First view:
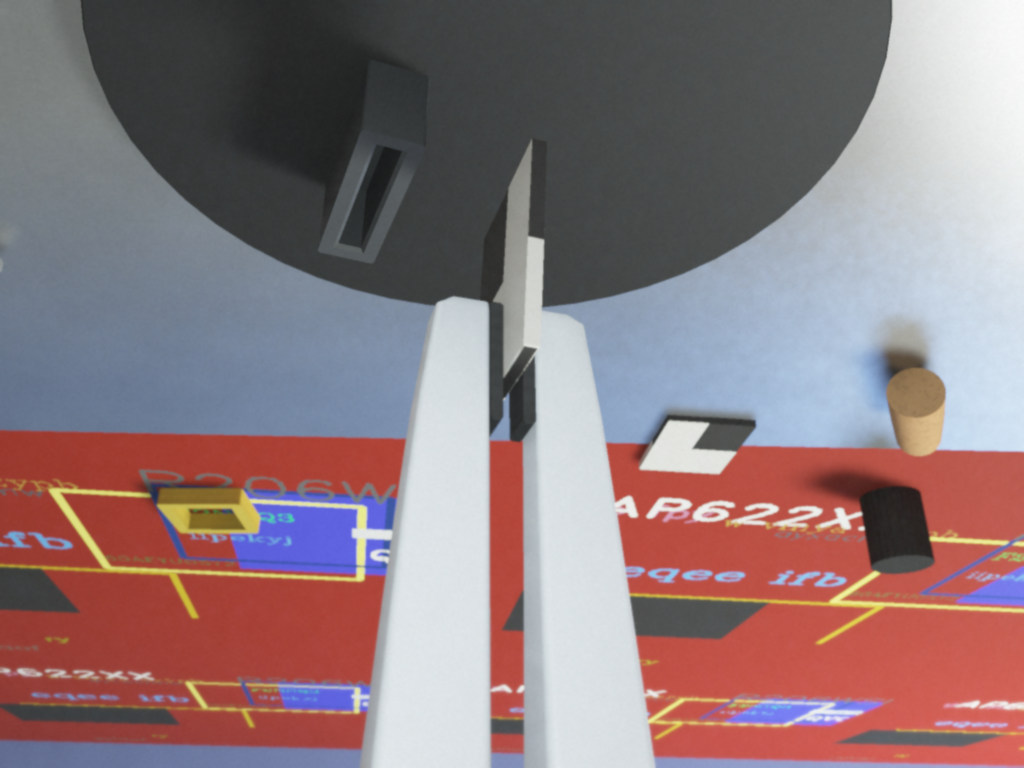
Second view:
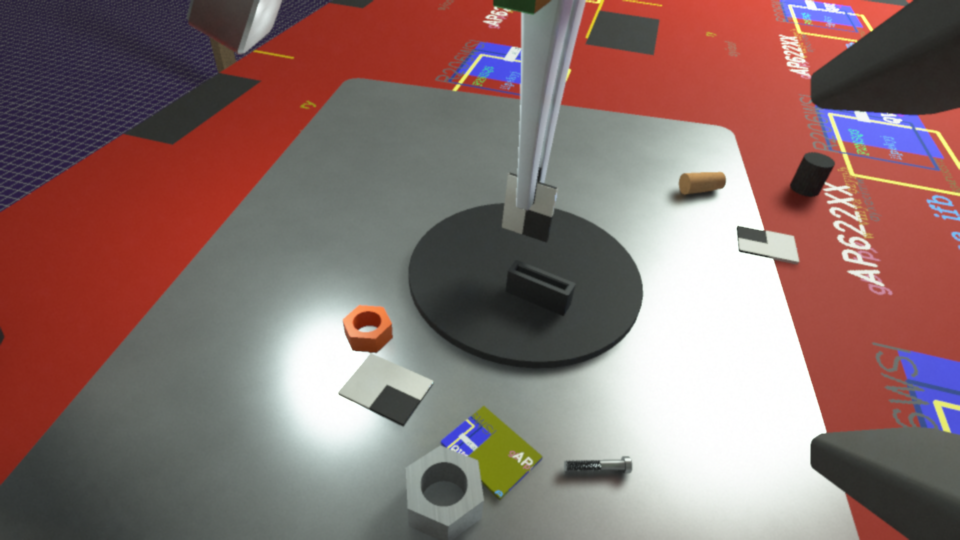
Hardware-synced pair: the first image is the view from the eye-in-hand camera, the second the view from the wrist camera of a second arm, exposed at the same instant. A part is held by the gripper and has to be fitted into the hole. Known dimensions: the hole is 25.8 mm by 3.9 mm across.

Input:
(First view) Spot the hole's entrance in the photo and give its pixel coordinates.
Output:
(367, 202)
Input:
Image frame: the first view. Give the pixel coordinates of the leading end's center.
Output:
(513, 192)
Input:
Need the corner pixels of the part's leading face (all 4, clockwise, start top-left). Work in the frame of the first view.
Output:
(532, 137), (547, 140), (497, 240), (484, 238)
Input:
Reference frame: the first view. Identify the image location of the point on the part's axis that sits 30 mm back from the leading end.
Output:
(503, 376)
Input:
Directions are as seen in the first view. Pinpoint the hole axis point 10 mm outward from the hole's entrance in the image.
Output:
(363, 255)
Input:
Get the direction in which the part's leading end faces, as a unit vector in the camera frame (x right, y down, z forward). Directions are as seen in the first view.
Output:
[0.04, -0.88, 0.47]
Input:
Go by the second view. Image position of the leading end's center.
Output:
(524, 234)
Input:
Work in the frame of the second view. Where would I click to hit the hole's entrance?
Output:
(541, 277)
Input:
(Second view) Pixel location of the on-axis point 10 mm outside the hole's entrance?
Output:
(544, 261)
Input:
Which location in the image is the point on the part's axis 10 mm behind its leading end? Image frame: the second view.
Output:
(527, 218)
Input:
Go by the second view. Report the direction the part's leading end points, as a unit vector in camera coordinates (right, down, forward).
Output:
[-0.06, 0.72, 0.69]
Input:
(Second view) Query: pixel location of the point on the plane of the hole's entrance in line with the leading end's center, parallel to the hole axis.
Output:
(523, 244)
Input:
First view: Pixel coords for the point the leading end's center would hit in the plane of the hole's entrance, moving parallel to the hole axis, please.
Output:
(513, 158)
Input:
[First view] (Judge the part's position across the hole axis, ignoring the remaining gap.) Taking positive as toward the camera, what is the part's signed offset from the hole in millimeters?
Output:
+12.7 mm
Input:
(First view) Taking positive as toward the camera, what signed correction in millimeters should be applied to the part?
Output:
-12.7 mm
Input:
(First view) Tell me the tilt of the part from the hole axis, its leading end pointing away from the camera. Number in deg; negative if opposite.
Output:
-1
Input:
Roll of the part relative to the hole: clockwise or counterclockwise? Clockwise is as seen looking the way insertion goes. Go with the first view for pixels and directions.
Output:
Counterclockwise
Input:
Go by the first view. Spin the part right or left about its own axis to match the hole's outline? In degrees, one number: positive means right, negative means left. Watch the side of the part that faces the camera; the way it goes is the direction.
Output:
4
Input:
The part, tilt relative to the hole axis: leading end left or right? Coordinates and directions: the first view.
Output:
Right
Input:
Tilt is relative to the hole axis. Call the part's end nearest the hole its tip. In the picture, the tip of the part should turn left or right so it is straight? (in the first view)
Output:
left
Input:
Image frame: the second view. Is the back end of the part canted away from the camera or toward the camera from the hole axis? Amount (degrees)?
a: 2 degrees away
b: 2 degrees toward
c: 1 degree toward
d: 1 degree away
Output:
b
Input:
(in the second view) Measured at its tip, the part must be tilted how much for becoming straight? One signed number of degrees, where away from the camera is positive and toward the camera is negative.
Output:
-2°
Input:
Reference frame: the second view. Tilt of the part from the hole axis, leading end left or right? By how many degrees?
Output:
Left, 1 degree
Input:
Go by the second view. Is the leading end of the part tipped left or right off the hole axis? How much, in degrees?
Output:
Left, 1 degree
